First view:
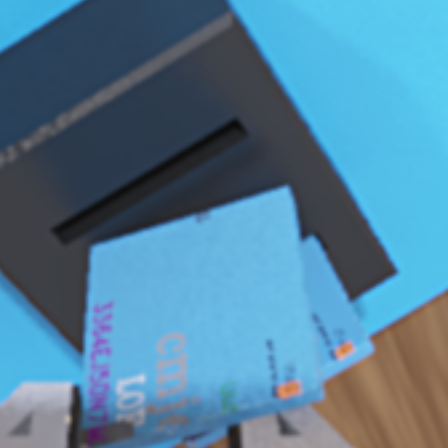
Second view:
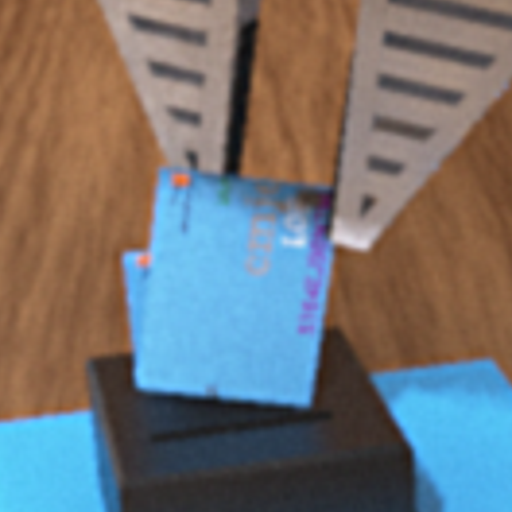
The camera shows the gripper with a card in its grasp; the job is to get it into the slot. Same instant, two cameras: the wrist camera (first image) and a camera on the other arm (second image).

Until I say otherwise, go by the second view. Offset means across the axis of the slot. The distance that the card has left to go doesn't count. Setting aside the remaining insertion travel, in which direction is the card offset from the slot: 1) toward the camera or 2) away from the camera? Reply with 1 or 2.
2
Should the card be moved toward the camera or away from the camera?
toward the camera
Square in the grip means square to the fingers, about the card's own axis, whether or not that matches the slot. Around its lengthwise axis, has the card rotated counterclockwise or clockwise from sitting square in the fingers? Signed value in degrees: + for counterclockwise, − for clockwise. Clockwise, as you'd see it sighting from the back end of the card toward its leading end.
21
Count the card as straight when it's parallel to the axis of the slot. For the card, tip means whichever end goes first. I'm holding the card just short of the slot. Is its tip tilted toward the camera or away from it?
Away from the camera.
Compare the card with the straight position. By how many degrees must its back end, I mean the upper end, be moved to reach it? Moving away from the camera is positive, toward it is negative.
+5°
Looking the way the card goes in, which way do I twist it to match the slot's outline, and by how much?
Counterclockwise, 9°
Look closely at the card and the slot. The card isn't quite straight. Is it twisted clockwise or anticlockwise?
clockwise
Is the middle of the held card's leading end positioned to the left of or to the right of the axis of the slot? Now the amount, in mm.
2.2 mm left
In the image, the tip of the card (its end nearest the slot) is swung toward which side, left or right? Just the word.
left
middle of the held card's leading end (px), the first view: (191, 223)
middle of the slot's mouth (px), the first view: (149, 183)
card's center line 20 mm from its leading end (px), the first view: (196, 341)
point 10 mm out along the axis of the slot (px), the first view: (168, 236)
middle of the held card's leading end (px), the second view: (223, 394)
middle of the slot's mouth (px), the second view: (242, 426)
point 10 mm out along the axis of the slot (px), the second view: (236, 358)
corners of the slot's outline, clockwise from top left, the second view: (149, 434), (330, 410), (334, 419), (152, 443)
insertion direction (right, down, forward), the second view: [0.07, 0.92, 0.39]
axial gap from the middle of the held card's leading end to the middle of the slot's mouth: 2.5 mm
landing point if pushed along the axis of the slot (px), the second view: (224, 411)
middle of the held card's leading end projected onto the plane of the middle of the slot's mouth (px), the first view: (186, 210)
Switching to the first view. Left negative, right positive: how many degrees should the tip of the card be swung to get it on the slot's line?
-11°
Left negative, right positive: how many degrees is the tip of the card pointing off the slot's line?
11°
